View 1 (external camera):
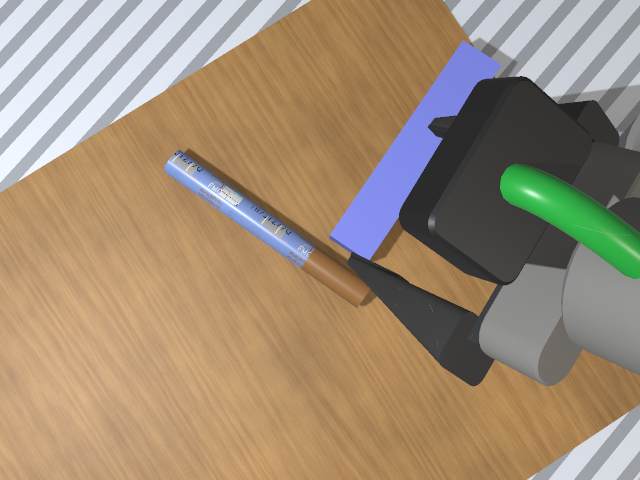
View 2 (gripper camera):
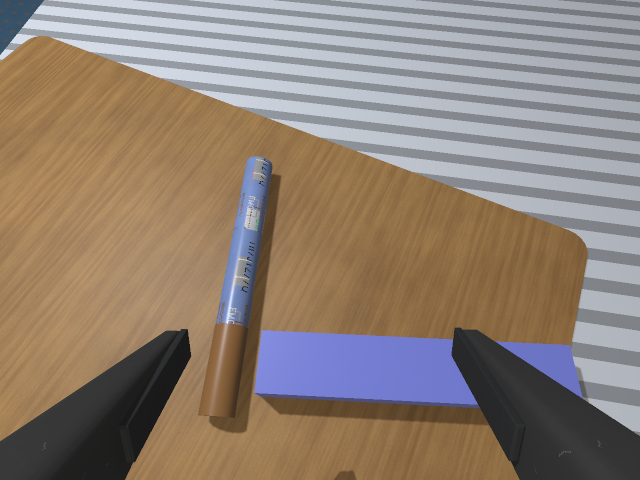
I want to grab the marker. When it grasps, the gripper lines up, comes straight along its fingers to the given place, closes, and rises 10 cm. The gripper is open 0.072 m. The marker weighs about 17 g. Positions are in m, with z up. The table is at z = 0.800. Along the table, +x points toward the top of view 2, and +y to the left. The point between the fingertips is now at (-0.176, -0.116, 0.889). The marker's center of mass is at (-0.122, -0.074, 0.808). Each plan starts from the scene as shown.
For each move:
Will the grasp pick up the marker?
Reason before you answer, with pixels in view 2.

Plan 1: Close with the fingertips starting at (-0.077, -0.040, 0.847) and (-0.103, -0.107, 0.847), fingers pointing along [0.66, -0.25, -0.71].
Open fingertips: (164, 155) and (300, 199)
Their height above the table: 0.047 m
Way in: clear.
Between the pads: nothing. They close 0.040 m to the side of it.
Answer: No.

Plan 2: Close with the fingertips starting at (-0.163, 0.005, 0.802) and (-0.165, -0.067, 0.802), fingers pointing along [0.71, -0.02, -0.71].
Open fingertips: (76, 352) and (221, 356)
Their height above the table: 0.002 m
Way in: a finger hits the marker at (212, 397).
Answer: No.

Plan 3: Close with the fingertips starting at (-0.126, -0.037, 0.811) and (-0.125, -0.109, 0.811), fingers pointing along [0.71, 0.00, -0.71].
Open fingertips: (168, 275) and (307, 274)
Their height above the table: 0.011 m
Way in: clear.
The fingers overlap it by 0.012 m from their tips.
Width at the pads: 0.015 m
Once gripped, the pads press on it about 5° from head-on.
Weight: about 17 g
Center of mass: (241, 271)
The pads can hold that.
Answer: Yes.
